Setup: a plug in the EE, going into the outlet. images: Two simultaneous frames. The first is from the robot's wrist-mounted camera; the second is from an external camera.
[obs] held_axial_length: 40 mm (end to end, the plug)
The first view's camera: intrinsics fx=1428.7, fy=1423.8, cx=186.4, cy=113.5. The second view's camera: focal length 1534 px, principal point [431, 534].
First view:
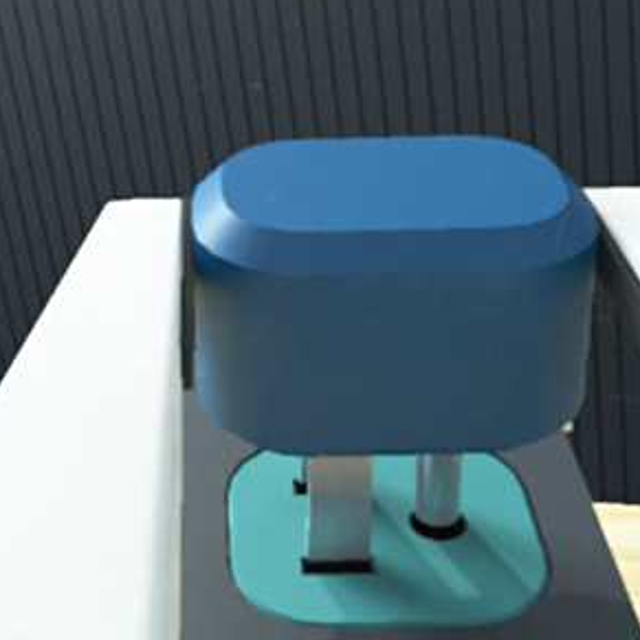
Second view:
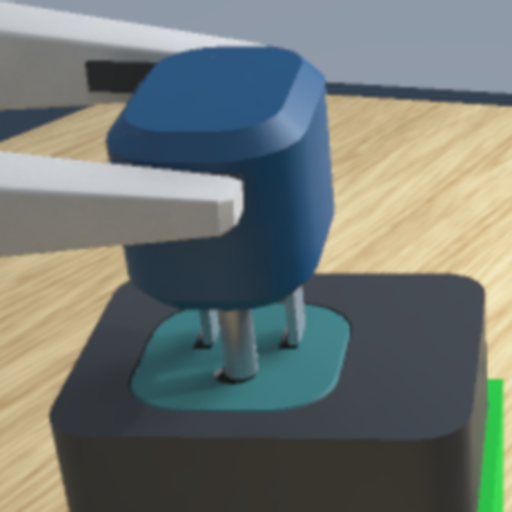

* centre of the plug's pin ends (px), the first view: [381, 516]
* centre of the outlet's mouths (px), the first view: [381, 523]
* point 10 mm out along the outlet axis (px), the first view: [384, 444]
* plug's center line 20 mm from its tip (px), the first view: [385, 355]
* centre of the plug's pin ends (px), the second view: [249, 353]
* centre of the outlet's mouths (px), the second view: [242, 353]
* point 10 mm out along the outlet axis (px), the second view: [235, 291]
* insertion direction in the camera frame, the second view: [0.04, 0.81, 0.58]
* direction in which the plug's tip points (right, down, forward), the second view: [0.04, 0.81, 0.58]
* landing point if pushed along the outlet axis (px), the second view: [249, 354]
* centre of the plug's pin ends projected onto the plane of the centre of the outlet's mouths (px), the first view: [381, 517]

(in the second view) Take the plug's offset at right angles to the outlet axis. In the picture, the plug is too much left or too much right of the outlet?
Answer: Too much right

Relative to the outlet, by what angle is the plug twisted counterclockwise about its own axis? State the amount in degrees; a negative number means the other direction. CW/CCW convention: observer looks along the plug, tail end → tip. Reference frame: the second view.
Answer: 0

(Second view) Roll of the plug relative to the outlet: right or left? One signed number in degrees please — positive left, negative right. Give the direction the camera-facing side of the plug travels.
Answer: 0

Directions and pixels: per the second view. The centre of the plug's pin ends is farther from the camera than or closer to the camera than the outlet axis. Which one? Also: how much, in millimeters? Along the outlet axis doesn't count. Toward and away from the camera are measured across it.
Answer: 0.3 mm closer

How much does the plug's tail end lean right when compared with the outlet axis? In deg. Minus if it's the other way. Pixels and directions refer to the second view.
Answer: 0
